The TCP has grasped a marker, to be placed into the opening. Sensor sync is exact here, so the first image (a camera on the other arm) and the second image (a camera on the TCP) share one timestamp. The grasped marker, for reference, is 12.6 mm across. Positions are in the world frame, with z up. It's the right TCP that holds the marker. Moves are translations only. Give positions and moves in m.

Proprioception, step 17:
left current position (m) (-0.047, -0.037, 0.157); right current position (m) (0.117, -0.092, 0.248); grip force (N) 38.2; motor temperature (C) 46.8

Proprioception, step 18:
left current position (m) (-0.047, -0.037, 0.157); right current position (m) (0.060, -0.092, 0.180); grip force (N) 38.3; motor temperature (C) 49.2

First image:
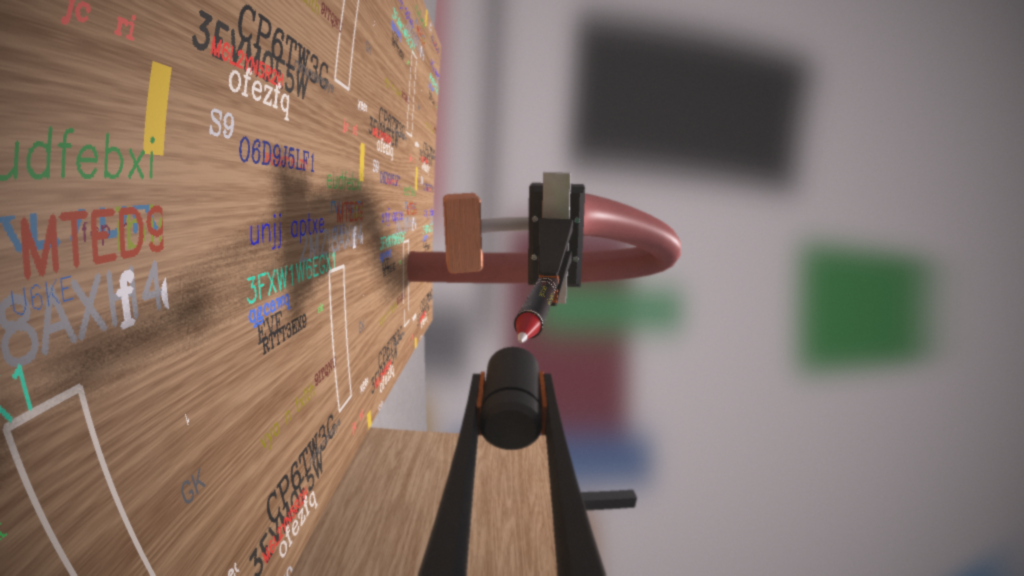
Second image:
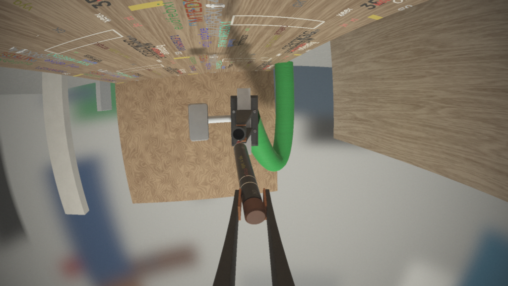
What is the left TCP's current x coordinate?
-0.047
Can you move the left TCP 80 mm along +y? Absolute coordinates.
(-0.047, 0.043, 0.157)
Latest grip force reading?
38.3 N
